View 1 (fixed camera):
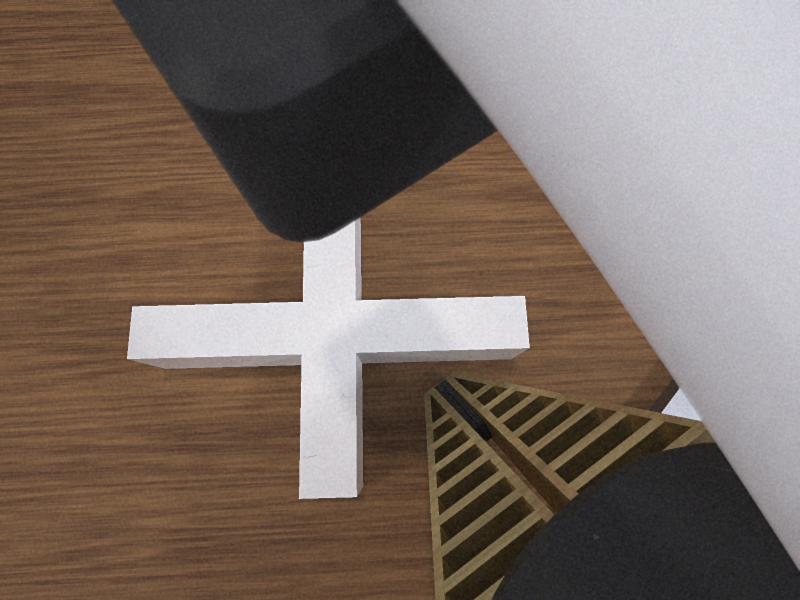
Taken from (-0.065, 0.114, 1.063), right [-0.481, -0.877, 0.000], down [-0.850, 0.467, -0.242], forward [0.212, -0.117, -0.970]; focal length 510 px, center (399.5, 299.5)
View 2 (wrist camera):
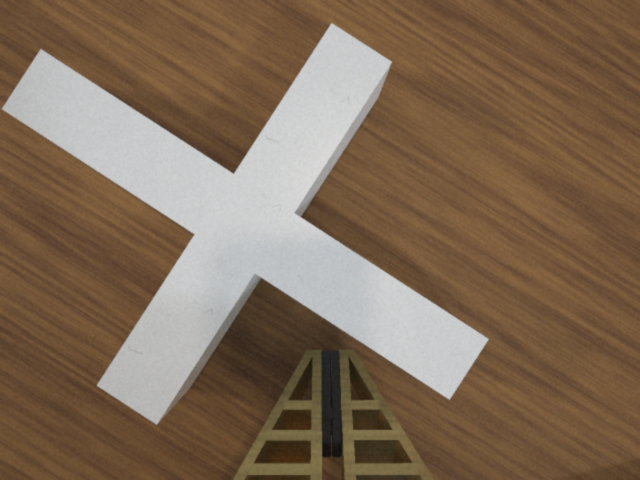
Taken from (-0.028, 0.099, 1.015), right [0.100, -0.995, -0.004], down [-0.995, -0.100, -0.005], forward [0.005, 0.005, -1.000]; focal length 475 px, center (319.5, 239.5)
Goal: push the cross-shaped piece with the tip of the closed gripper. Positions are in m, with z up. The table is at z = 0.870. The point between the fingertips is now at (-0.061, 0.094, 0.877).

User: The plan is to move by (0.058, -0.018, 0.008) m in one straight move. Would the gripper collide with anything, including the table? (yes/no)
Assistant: yes
